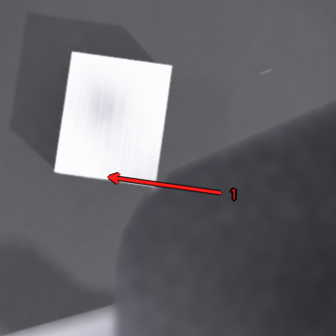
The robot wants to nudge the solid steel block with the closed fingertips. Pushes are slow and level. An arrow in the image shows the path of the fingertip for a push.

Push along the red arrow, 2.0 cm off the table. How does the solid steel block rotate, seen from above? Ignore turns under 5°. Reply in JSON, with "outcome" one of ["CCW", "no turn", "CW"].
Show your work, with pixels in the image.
The push goes from [220, 192] to [109, 177].
In the image, it goes mostly left.
The center of mass is at [113, 121].
The push's line passes below the center of mass.
Pushing left, below the center of mass, turns it clockwise.
Answer: {"outcome": "CW"}
